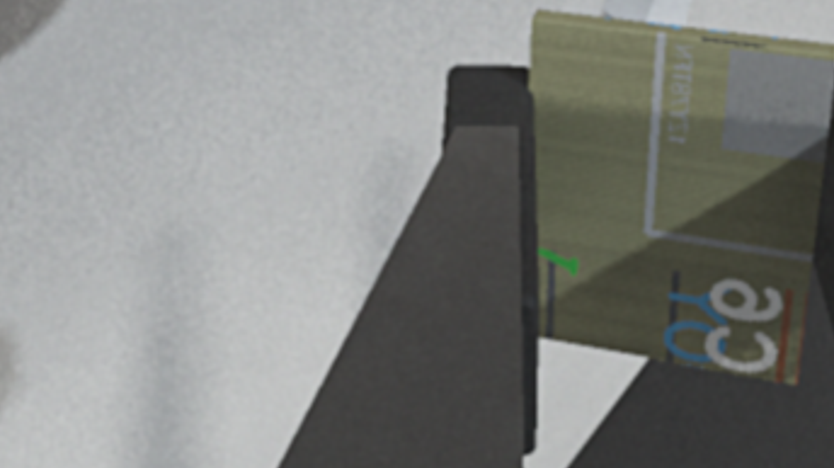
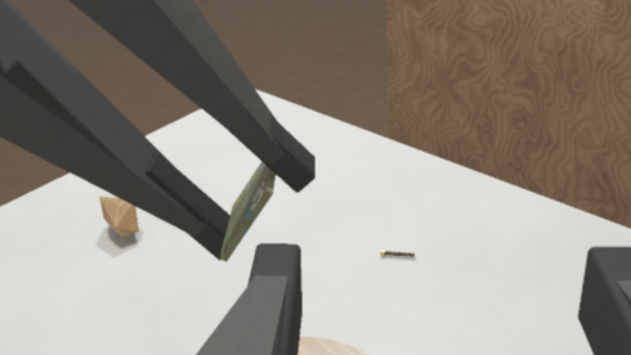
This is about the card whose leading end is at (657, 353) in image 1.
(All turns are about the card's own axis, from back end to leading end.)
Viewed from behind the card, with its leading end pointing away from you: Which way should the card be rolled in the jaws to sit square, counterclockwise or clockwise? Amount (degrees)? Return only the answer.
Counterclockwise, 13.5°

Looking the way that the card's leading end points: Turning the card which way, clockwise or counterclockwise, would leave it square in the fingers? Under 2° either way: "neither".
Counterclockwise

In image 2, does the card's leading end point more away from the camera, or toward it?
Toward

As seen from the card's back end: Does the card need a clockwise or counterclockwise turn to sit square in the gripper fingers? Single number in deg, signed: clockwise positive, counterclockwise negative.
-13.5

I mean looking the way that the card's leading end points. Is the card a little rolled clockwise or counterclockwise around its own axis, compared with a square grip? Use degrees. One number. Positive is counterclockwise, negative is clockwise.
-13.5

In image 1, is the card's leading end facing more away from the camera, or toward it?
Away
